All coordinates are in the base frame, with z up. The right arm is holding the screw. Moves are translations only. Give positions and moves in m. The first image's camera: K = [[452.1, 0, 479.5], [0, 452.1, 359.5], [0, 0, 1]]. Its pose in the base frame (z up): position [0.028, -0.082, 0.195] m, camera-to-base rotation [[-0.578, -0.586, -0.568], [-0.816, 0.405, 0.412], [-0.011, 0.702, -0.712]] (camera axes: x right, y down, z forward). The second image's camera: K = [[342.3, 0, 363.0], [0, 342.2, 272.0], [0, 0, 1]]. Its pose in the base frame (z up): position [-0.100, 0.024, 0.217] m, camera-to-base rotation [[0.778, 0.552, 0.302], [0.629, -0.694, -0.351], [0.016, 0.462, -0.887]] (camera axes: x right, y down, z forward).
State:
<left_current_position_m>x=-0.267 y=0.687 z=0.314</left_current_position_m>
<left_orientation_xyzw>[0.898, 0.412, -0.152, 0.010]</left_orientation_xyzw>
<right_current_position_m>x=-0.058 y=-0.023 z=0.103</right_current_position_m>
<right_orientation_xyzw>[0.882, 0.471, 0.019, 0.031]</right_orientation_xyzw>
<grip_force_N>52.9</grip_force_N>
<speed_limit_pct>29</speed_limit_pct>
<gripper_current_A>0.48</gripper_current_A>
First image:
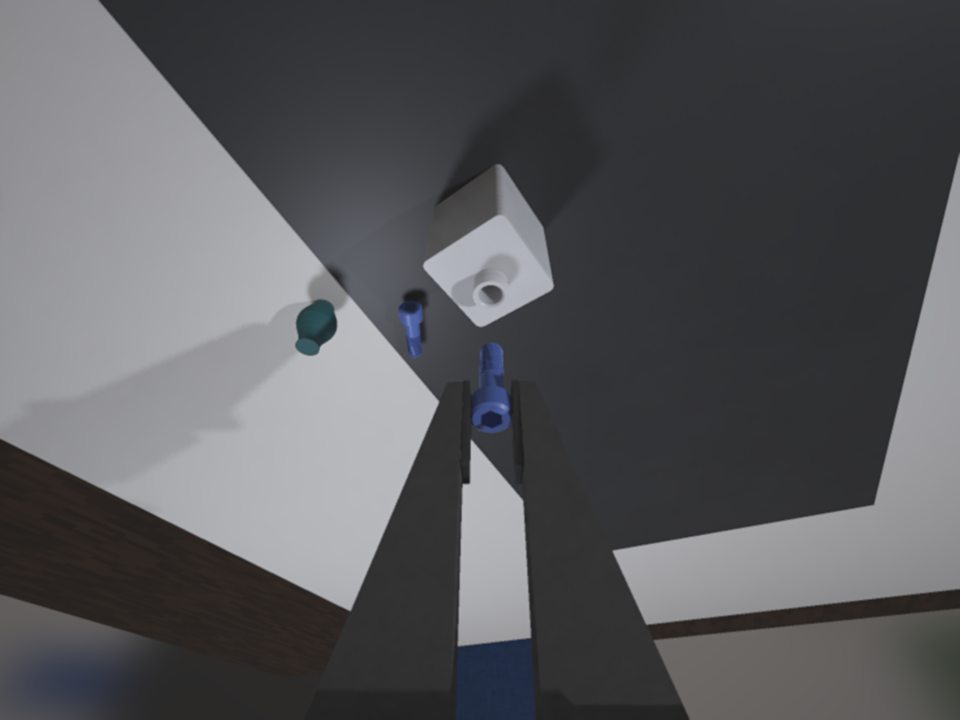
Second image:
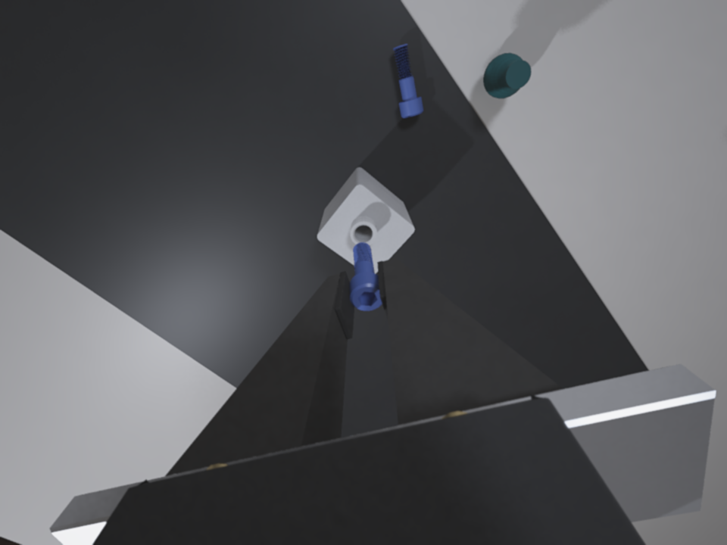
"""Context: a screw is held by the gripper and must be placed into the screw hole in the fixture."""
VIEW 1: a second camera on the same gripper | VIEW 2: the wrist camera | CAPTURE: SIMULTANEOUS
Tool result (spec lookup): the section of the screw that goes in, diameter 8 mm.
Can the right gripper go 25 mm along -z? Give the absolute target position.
x=-0.058 y=-0.023 z=0.078
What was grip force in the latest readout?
52.9 N
